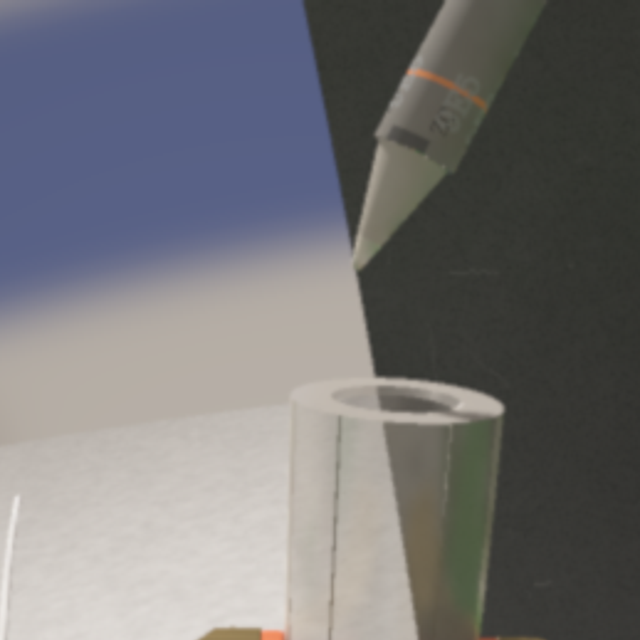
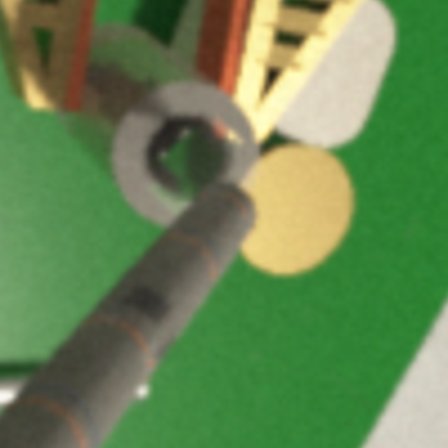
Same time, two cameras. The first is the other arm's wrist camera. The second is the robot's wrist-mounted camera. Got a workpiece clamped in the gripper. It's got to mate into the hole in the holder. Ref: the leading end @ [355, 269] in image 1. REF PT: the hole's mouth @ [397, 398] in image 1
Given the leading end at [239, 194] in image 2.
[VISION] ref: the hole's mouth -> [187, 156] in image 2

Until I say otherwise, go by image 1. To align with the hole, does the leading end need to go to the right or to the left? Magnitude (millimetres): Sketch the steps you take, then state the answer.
Leading end at [355, 269], hole at [397, 398]
Gap along the axis ≈ 10.8 mm
Pushed straight in, it lands at [349, 393]
Its miss has a component of 48.0 px to the left
Scale that way ≈ 11.81 px/mm
Offset = 48.0 / 11.81 = 4.1 mm
=> Right, 4.1 mm
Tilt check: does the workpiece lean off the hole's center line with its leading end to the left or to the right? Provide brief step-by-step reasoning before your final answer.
Leading end at [355, 269]
20 mm back along its center line: [462, 62]
If it were straight, that would be at [365, 35]
The difference has a component of 99.3 px to the right
At about 12.48 px/mm, that's 99.3 / 12.48 = 8.0 mm
Its rear end leans asin(8.0 / 20) = 24° that way, so its leading end points to the left
=> Left
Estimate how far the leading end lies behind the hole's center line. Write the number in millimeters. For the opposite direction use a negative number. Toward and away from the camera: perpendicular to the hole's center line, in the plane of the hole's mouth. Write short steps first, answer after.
Image 1: leading end at [355, 269], hole at [397, 398]
Image 2: leading end at [239, 194], hole at [187, 156]
Let g be the gap along the axis, d the offset away from image 1's camera, and s the offset to the right in image 1
s ≈ -4.1 mm
In image 1 it looks 10.8 mm out along the axis: 0.98 g + 0.2 d = 10.8
In image 2 it looks -1.0 mm across the axis (down is positive): 0.87 d + 0.5 s = -1.0
Solving: g = 10.8 mm, d = 1.2 mm
=> 1.2
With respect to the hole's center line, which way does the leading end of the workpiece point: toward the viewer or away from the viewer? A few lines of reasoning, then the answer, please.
If it were straight, the workpiece would be seen about 85° from end-on
It's seen about 89° from end-on
Its rear end leans 89 - 85 = 4° away from the viewer, so its leading end points toward the viewer
=> Toward
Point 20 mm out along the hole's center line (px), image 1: [410, 163]
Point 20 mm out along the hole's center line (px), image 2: [229, 196]
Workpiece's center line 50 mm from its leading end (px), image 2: [154, 300]
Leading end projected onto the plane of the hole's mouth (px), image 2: [216, 172]
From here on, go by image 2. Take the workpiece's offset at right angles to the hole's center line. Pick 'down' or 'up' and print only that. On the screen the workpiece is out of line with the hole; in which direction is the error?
down
